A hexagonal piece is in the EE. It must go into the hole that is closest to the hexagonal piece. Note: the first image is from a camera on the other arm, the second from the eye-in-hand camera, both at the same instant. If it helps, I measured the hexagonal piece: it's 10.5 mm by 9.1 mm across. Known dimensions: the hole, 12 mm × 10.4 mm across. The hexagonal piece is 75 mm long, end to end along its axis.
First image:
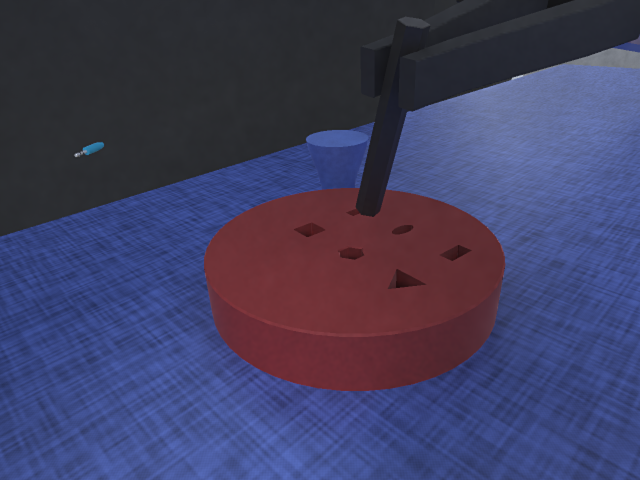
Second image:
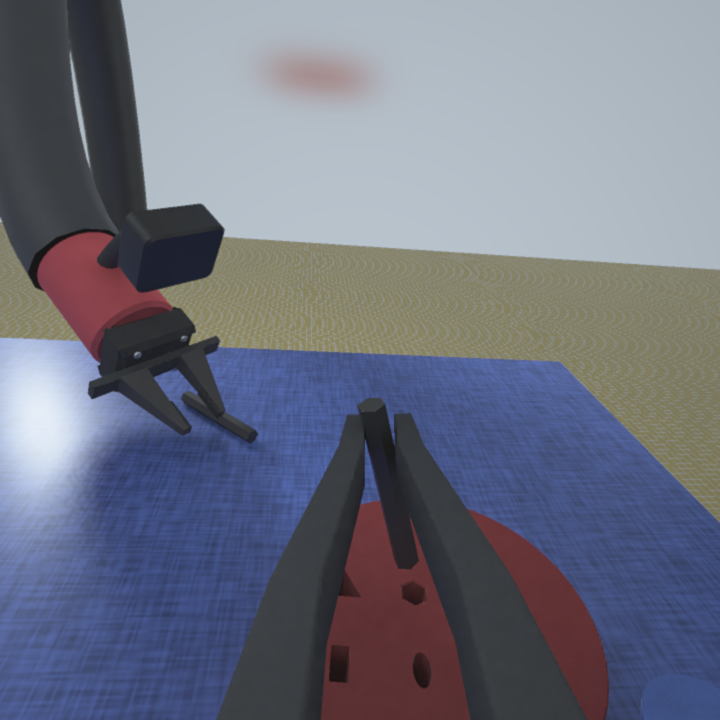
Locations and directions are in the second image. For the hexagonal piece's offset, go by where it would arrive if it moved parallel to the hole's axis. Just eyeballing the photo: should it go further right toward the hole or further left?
It should go further right.
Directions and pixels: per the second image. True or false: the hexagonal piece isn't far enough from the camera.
True
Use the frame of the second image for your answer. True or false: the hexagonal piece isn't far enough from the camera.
True
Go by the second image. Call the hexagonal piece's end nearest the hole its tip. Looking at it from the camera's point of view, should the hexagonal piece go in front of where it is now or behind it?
behind
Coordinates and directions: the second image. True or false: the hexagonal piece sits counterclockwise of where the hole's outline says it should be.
True.
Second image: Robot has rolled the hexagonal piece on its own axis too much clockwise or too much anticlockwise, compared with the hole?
anticlockwise
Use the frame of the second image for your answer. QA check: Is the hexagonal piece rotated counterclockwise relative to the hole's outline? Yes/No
Yes
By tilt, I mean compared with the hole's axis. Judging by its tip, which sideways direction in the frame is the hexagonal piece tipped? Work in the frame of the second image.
Right
